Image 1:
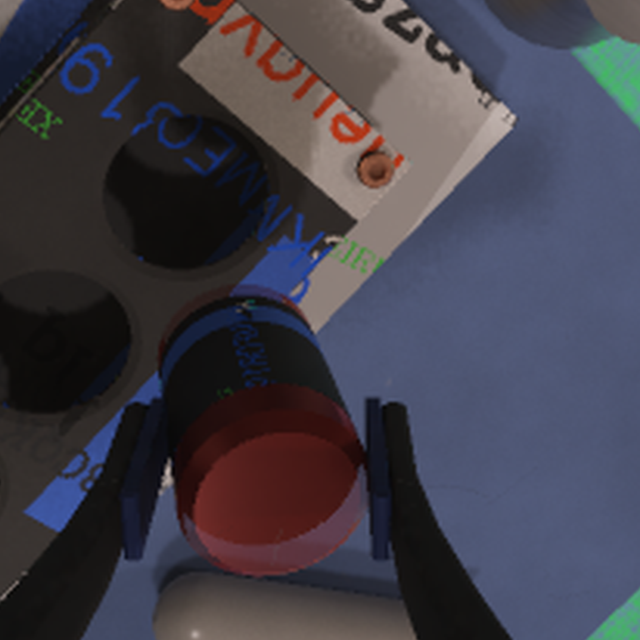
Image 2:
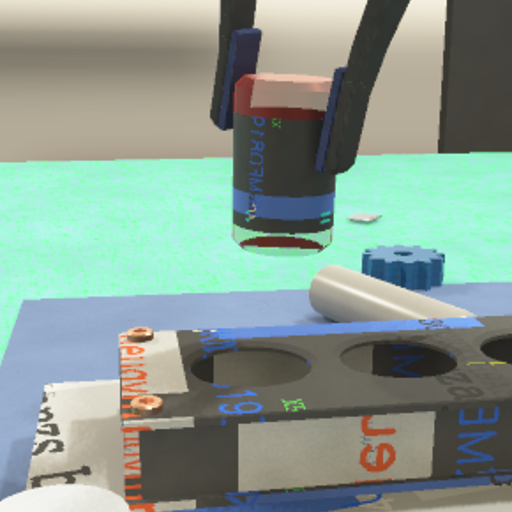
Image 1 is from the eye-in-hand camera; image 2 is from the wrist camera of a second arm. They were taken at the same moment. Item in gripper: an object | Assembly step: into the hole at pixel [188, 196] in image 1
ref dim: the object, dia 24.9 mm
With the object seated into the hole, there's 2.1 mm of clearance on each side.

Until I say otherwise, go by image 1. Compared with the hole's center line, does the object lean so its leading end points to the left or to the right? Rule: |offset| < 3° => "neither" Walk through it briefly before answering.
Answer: Leading end at (235, 349)
30 mm back along its center line: (265, 457)
If it were straight, that would be at (275, 457)
The difference has a component of 9.1 px to the left
At about 7.61 px/mm, that's 9.1 / 7.61 = 1.2 mm
Its tail end leans asin(1.2 / 30) = 2° that way, so its leading end points to the right
Answer: neither
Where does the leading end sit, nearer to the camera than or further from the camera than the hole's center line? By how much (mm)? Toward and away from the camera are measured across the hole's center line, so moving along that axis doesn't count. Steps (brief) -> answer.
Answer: Image 1: leading end at (235, 349), hole at (188, 196)
Image 2: leading end at (281, 246), hole at (250, 362)
Let g be the gap along the axis, d the offset away from image 1's camera, and s the offset to the right in image 1
s ≈ -1.6 mm
In image 1 it looks 25.5 mm out along the axis: 0.37 g + 0.93 d + 0.01 s = 25.5
In image 2 it looks 28.8 mm out along the axis: 0.94 g + 0.32 d + 0.12 s = 28.8
Solving: g = 24.9 mm, d = 17.5 mm
Answer: 17.5 mm further
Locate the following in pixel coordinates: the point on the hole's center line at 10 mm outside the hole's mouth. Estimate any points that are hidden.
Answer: (196, 217)
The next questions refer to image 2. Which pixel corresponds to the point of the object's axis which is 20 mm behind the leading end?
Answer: (284, 164)
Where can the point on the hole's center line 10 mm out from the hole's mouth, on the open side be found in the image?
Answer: (250, 322)
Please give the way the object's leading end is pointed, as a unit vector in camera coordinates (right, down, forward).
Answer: [-0.04, 0.93, 0.36]
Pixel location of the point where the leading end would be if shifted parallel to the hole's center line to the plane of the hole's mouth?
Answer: (281, 341)
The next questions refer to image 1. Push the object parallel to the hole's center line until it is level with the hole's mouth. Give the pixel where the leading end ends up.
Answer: (211, 284)
